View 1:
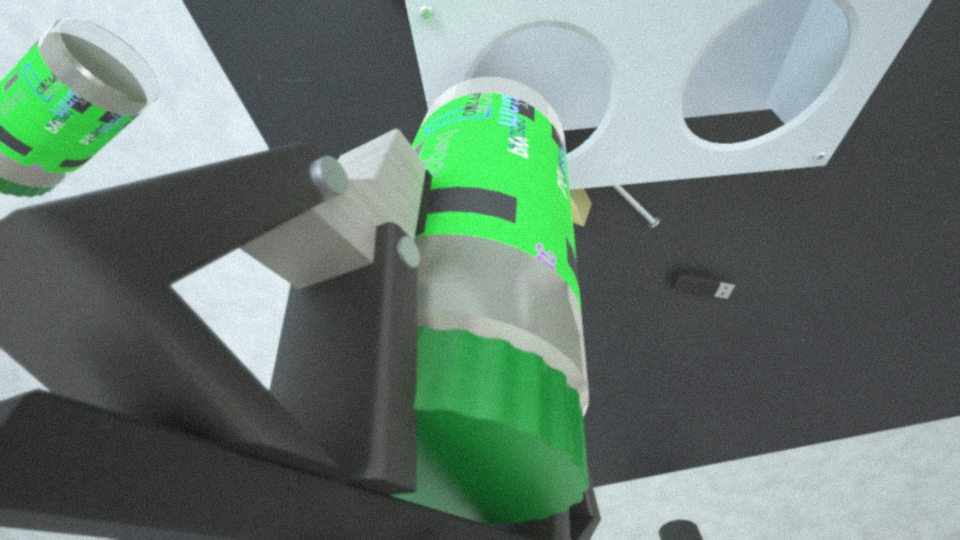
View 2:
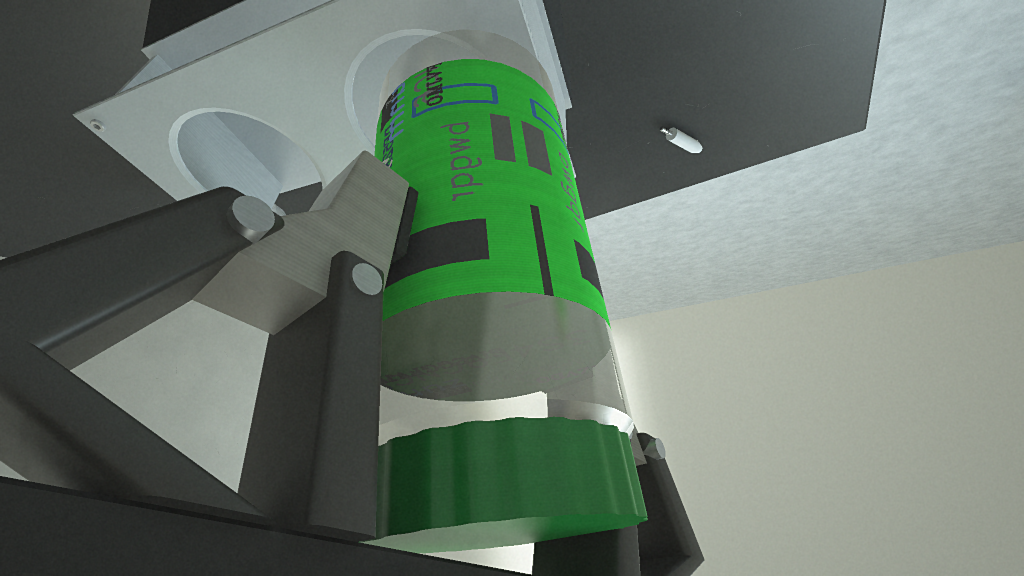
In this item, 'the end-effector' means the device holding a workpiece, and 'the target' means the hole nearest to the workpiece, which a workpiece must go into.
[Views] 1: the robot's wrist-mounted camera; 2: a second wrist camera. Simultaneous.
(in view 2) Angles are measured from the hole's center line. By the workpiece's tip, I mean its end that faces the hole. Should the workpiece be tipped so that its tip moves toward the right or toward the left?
Its tip should move toward the right.
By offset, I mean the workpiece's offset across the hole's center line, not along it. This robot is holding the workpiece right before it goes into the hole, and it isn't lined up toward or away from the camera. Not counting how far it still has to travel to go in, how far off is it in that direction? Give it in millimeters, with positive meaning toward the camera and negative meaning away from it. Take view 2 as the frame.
+14.9 mm
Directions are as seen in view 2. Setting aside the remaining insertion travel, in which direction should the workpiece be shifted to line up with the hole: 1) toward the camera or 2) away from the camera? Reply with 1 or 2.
2
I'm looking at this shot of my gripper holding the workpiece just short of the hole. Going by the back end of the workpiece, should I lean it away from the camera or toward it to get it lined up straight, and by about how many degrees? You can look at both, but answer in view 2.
Toward the camera, 2°
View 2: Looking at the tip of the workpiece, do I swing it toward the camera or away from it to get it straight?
Away
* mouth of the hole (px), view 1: [538, 106]
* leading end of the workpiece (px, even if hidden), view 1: [491, 148]
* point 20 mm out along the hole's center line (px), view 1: [545, 138]
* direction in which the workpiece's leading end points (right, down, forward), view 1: [0.10, -0.69, 0.71]
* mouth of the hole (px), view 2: [430, 117]
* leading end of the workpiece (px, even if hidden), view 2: [468, 112]
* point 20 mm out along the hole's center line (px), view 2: [420, 156]
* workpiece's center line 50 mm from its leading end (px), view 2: [479, 253]
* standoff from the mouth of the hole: 14.2 mm
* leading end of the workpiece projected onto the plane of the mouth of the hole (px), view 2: [473, 85]
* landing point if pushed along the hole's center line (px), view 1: [490, 126]
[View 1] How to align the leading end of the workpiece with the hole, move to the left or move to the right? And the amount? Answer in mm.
right, 17.7 mm
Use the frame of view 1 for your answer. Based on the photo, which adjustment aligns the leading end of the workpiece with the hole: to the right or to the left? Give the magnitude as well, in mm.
right, 17.7 mm
